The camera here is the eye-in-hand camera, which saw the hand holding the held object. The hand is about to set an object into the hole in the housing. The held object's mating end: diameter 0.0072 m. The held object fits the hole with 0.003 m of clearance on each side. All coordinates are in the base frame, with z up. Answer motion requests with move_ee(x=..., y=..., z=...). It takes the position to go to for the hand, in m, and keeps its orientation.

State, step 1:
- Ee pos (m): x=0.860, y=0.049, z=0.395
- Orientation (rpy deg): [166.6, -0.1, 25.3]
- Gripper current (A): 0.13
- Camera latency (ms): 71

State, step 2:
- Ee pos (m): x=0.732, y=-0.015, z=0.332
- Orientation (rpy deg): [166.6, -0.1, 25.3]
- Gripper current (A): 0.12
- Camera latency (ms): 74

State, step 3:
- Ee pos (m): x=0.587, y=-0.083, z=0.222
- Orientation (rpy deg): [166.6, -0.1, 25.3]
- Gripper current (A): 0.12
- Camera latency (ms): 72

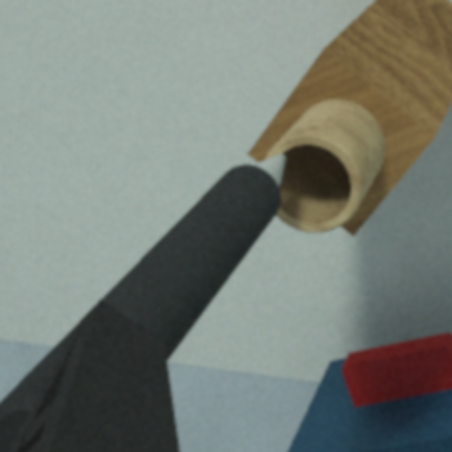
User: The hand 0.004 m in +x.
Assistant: move_ee(x=0.591, y=-0.083, z=0.222)
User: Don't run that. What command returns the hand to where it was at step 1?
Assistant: move_ee(x=0.860, y=0.049, z=0.395)
